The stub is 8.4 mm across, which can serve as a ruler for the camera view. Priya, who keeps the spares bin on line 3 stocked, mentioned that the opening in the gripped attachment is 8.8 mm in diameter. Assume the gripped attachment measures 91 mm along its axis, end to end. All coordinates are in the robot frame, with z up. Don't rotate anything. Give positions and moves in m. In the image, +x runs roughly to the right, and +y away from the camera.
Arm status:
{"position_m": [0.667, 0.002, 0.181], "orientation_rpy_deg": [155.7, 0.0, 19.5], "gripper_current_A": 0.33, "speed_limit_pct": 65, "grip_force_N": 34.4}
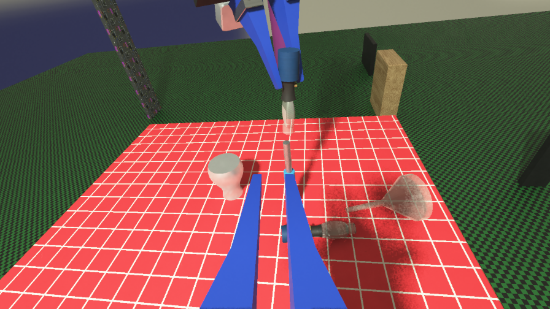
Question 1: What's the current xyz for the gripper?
[0.667, 0.002, 0.181]

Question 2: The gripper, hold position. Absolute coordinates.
[0.667, 0.002, 0.181]
